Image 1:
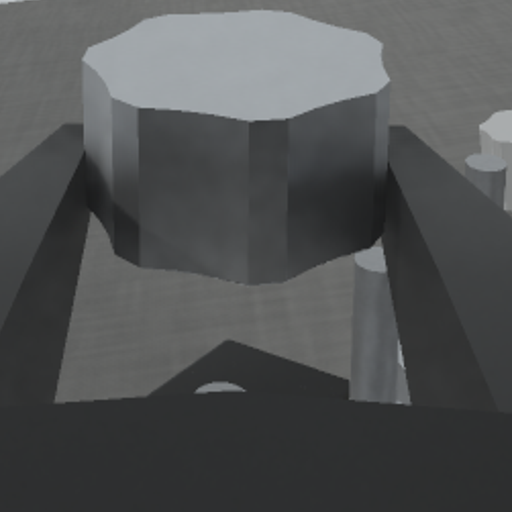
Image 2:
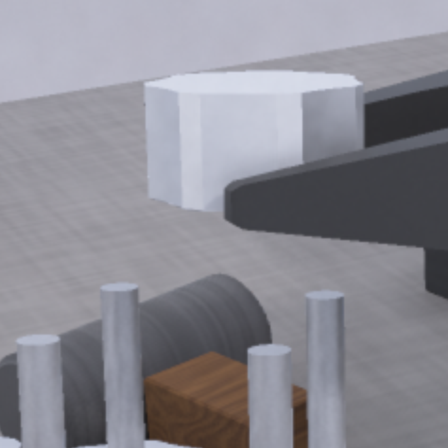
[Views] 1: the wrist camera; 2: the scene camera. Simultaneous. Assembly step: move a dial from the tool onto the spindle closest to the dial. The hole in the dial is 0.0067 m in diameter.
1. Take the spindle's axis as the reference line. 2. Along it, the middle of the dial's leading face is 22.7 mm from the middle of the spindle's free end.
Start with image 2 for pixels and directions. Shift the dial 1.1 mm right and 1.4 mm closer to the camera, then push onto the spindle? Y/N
Yes. It's already straight, so go ahead.
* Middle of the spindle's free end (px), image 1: [220, 401]
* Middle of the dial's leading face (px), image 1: [237, 204]
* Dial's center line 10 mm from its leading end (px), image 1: [238, 113]
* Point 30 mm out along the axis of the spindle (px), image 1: [221, 140]
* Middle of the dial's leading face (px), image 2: [258, 194]
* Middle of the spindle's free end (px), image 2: [269, 350]
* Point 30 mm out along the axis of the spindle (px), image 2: [264, 144]
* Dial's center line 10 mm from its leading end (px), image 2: [256, 124]
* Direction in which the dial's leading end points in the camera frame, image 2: [0.00, 0.97, 0.23]
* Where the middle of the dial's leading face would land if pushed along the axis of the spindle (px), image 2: [261, 347]
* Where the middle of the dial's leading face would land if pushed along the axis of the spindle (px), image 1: [236, 397]
